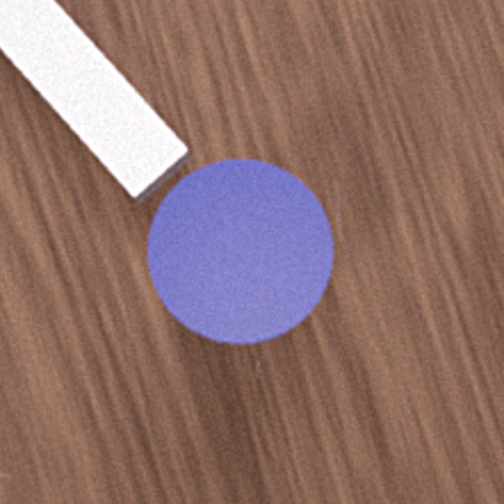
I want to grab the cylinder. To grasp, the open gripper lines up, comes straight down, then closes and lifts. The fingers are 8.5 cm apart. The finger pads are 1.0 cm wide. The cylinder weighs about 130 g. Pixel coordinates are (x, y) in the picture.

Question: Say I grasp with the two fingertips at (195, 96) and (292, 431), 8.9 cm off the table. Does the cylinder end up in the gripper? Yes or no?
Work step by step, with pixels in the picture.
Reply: Way in: clear.
The fingers overlap it by 0.7 cm from their tips.
Width at the pads: 4.2 cm
Once gripped, the pads press on it head-on.
Weight: about 130 g
Center of mass: (245, 268), 0.1 cm horizontally from the middle of where it's gripped
The pads can hold that.
Answer: Yes
